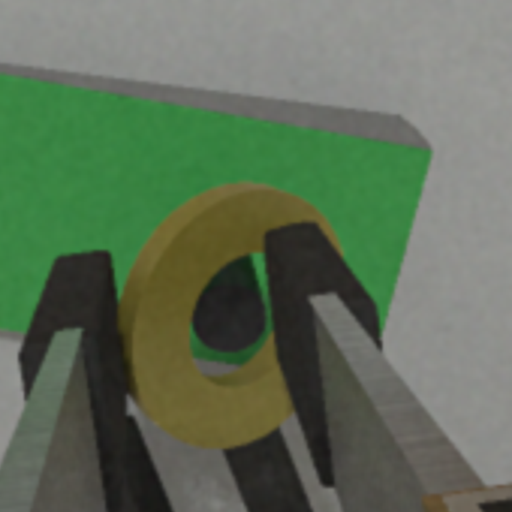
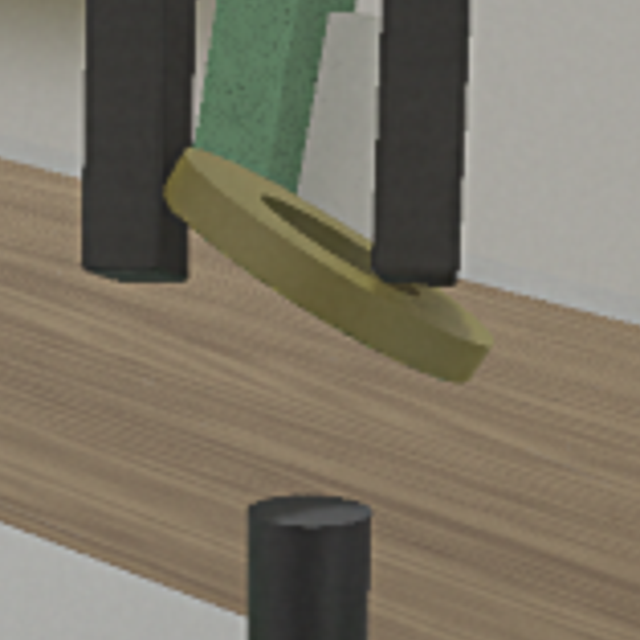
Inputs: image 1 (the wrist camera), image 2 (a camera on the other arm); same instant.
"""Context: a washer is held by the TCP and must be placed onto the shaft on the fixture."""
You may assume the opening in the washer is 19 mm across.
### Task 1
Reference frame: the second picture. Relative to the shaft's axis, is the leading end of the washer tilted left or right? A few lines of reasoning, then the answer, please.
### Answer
Leading end at (316, 284)
10 mm back along its center line: (370, 197)
If it were straight, that would be at (318, 182)
The difference has a component of 52.5 px right
At about 10.13 px/mm, that's 52.5 / 10.13 = 5.2 mm
Its rear end leans asin(5.2 / 10) = 31° that way, so its leading end points left
Answer: left
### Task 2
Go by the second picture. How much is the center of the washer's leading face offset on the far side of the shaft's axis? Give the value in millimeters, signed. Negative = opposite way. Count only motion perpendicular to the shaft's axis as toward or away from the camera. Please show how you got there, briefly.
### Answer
The second picture: leading end at (316, 284), shaft at (309, 509)
The first picture: leading end at (227, 310), shaft at (229, 318)
Let g be the gap along the axis, d the offset away from the second picture's camera, and s the offset to the right in the second picture
s ≈ 0.3 mm
In the second picture it looks 22.8 mm out along the axis: 0.97 g + 0.25 d = 22.8
In the first picture it looks -1.2 mm out along the axis: 0.47 g - 0.88 d - 0.03 s = -1.2
Solving: g = 20.4 mm, d = 12.2 mm
Answer: 12.2
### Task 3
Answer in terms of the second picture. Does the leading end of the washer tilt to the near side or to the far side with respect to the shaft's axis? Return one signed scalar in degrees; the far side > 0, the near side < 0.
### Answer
2
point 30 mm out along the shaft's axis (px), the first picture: (250, 423)
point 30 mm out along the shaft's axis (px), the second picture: (314, 196)
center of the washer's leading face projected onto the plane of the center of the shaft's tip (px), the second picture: (312, 480)
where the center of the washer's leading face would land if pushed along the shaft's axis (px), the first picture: (215, 250)
